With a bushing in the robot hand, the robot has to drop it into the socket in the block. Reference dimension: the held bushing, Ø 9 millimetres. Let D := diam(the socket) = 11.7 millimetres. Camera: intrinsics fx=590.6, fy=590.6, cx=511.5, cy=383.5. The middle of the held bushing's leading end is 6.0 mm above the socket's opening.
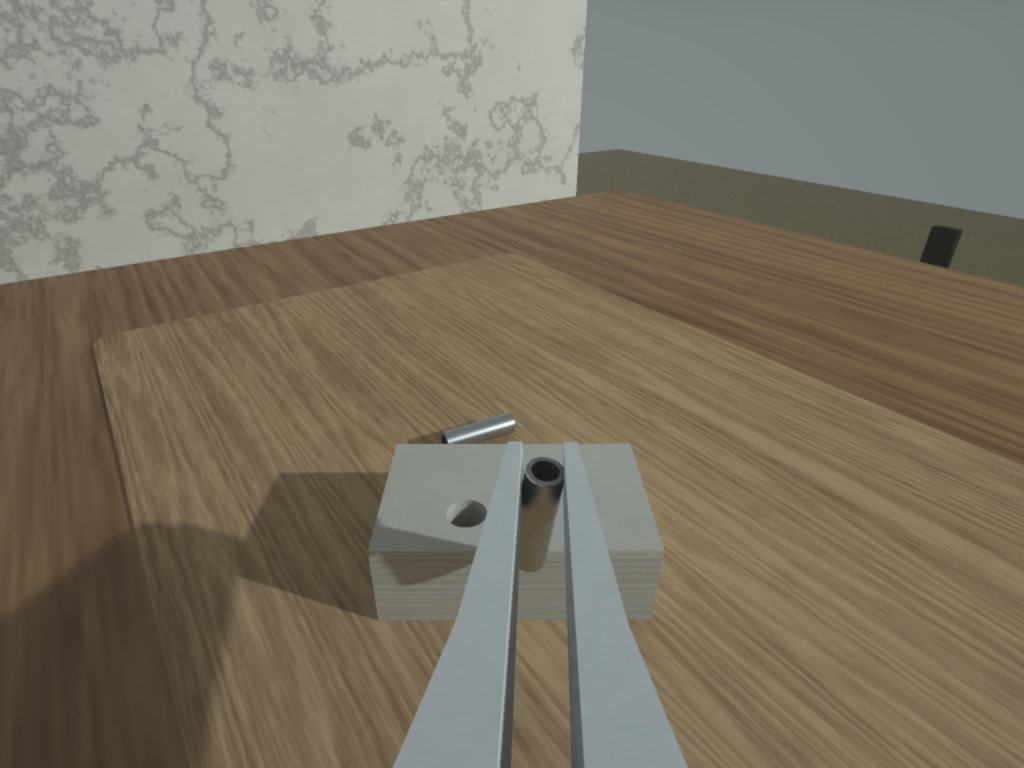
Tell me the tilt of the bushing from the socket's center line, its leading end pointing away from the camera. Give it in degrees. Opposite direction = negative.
9
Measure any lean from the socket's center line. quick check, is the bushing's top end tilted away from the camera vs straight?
no
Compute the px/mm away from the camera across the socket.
2.4
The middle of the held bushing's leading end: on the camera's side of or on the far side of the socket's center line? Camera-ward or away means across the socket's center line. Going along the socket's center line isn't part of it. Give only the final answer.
Camera's side
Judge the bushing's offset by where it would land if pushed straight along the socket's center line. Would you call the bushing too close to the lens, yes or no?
Yes
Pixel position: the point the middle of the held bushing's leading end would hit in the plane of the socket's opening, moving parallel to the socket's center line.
(527, 573)
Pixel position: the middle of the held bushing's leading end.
(528, 556)
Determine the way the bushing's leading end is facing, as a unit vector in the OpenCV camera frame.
[-0.10, 0.78, 0.61]
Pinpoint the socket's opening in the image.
(466, 513)
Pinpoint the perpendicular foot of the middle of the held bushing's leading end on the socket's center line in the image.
(466, 497)
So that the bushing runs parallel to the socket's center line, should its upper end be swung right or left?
Left
